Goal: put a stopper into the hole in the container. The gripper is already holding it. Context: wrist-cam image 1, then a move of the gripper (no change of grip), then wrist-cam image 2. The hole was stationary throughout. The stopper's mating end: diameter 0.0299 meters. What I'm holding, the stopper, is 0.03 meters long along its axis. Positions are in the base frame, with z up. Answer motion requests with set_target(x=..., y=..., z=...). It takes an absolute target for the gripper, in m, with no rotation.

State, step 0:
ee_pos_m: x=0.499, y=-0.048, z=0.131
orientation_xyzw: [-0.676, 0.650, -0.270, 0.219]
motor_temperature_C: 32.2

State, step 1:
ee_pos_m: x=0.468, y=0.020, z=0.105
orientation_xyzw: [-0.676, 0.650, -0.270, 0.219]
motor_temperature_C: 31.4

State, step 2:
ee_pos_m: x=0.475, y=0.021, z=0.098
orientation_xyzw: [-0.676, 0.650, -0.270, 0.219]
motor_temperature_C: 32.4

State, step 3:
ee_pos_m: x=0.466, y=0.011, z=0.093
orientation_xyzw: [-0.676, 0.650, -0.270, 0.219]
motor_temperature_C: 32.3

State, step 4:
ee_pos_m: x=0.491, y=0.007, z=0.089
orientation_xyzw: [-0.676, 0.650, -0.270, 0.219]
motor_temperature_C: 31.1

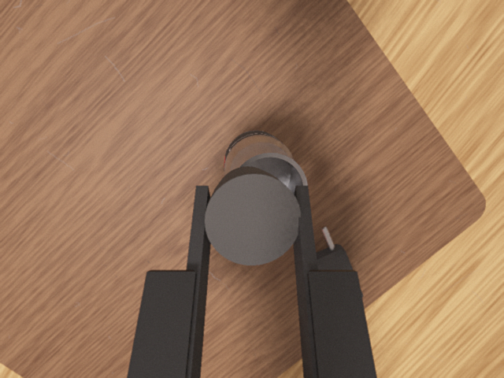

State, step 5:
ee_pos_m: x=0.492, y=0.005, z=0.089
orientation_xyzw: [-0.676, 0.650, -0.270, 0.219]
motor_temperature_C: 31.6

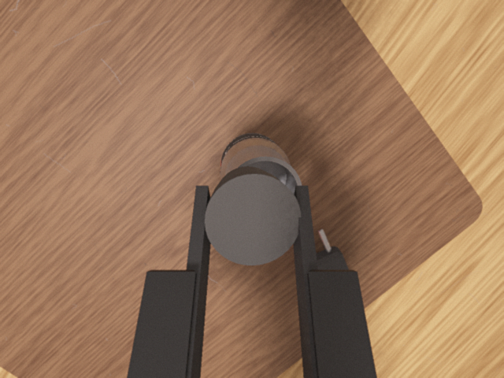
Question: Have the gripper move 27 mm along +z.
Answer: set_target(x=0.492, y=0.005, z=0.116)
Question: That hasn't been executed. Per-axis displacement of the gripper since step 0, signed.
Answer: x=-0.007, y=0.053, z=-0.042
